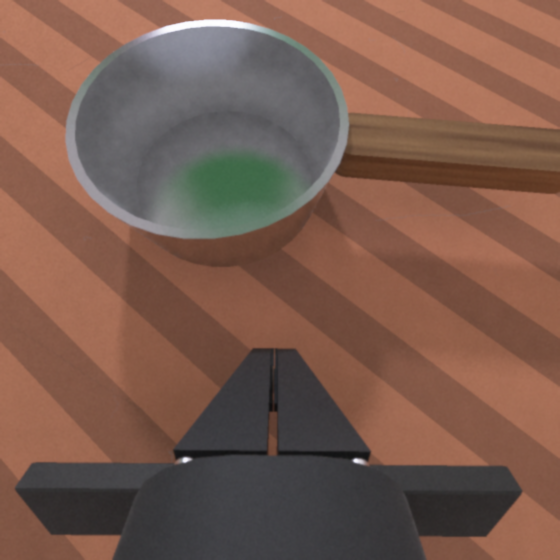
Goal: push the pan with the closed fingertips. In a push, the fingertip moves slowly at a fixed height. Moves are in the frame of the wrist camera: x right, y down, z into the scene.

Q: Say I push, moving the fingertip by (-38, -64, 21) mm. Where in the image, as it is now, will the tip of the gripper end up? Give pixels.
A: (191, 198)

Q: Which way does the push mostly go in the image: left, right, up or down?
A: up

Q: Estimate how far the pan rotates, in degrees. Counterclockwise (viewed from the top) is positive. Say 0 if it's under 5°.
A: -21

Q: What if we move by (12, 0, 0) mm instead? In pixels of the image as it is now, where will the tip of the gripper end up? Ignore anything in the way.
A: (306, 351)
